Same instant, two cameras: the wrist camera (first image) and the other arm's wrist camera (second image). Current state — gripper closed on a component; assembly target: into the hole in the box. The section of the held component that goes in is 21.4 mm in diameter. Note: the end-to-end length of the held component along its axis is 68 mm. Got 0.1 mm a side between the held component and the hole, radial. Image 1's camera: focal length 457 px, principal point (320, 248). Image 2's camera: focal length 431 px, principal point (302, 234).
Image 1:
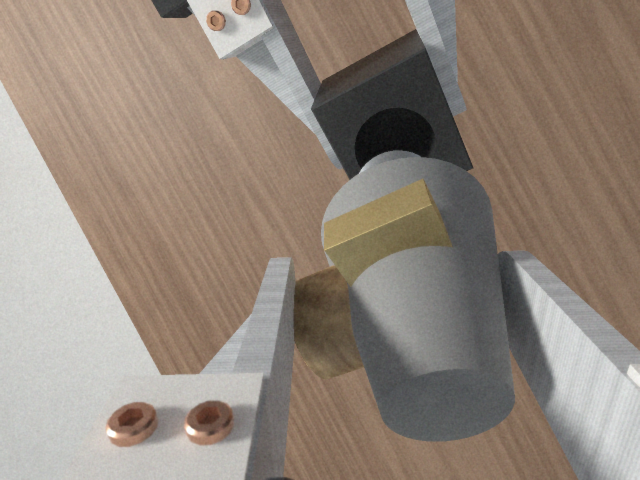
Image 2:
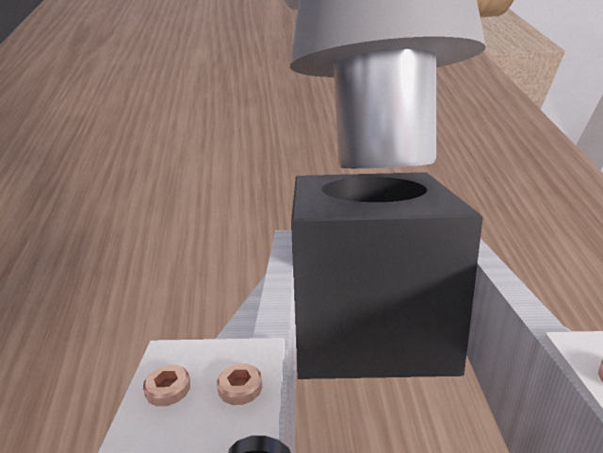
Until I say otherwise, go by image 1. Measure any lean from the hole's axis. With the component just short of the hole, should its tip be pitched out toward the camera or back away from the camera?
Back away from the camera
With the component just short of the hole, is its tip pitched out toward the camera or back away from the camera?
Out toward the camera
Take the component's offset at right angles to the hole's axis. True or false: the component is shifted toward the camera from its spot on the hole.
False
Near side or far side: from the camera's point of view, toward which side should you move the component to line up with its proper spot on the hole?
Near side
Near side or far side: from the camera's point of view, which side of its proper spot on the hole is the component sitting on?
Far side
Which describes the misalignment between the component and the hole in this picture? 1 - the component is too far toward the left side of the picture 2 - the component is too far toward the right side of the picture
1
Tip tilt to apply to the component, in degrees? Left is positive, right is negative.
-4.7°
